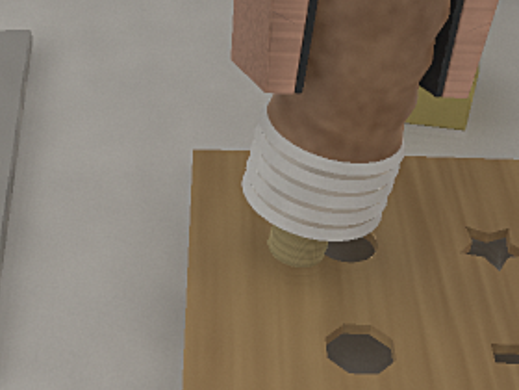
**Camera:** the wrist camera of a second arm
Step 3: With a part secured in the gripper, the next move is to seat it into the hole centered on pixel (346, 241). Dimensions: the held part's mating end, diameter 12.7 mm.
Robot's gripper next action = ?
Swing the part's top 8° left and 4° towards the camera, pivoting on its leading end. Shift the part 11.0 mm right and 6.4 mm away from the camera. Then push it straight in.
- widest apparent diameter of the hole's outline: 61 px
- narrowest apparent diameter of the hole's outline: 38 px
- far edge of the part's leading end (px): (297, 234)
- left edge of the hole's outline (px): (316, 237)
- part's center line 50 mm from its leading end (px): (358, 48)
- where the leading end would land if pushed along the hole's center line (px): (294, 253)
